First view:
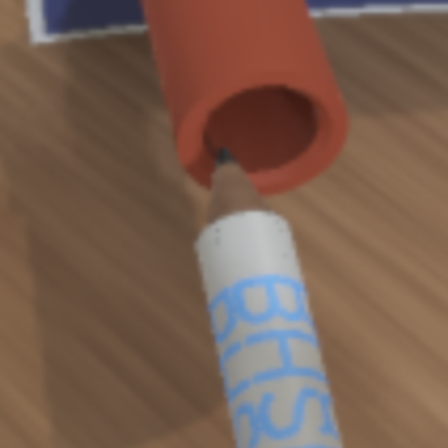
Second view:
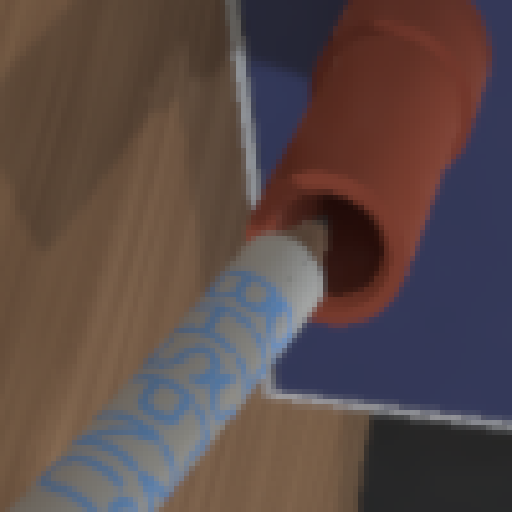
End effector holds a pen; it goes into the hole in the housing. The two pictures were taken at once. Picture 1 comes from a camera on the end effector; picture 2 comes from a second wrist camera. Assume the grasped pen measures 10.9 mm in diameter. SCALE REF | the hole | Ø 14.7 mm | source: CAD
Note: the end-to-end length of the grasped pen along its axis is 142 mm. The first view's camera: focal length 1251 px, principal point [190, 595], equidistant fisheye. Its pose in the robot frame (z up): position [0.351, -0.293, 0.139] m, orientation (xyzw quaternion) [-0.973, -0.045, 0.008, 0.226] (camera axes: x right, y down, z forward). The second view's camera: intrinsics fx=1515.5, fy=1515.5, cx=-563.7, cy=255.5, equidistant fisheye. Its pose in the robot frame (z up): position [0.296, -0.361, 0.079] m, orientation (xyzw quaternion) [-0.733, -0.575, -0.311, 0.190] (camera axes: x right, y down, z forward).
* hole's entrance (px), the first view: [263, 137]
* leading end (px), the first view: [222, 150]
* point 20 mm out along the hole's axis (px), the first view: [298, 255]
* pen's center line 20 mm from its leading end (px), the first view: [254, 287]
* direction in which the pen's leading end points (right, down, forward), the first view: [-0.17, -0.94, 0.30]
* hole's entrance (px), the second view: [325, 250]
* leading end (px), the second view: [324, 220]
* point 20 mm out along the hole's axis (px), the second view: [283, 338]
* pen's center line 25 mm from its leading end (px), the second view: [238, 329]
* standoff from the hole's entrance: 2 mm
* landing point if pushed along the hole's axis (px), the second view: [328, 211]
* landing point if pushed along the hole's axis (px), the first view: [219, 137]
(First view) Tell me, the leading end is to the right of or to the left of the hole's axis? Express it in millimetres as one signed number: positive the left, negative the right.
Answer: 5
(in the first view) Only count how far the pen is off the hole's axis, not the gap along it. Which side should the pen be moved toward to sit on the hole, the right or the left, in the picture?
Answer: right
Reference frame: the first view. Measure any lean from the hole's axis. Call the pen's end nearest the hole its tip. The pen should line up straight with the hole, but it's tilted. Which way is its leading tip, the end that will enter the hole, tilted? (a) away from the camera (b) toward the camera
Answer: b
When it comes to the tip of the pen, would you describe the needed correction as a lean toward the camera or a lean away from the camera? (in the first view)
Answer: Away
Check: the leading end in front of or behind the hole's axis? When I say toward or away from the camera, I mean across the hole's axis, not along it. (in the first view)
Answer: in front
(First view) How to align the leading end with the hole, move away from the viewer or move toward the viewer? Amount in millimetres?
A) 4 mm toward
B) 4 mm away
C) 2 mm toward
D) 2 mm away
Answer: D
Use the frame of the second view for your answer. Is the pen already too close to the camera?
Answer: Yes
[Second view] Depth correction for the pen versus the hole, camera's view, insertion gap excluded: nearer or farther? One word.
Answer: farther
